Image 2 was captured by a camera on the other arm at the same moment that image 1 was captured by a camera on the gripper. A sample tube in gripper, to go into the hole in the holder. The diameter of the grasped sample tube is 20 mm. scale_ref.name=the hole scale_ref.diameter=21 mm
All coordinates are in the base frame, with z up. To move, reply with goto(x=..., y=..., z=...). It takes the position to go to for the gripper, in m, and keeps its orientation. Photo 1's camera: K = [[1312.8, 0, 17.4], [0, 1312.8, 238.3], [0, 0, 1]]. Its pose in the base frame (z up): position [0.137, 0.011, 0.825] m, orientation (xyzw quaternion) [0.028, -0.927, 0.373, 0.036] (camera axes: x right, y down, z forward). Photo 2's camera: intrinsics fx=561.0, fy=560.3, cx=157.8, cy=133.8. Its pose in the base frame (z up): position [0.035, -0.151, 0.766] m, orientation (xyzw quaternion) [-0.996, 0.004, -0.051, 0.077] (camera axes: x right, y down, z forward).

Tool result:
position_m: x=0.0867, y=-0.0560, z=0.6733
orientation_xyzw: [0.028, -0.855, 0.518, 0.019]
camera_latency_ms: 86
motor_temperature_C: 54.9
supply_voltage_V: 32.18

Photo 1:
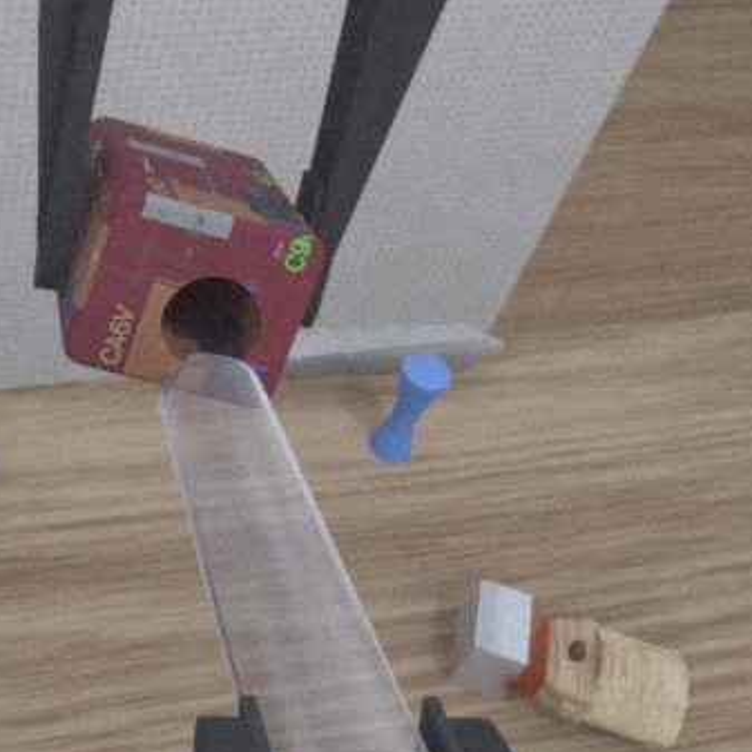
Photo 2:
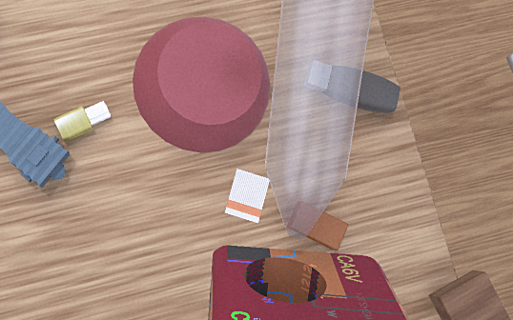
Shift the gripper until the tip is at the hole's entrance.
goto(x=0.0830, y=-0.0674, z=0.6729)
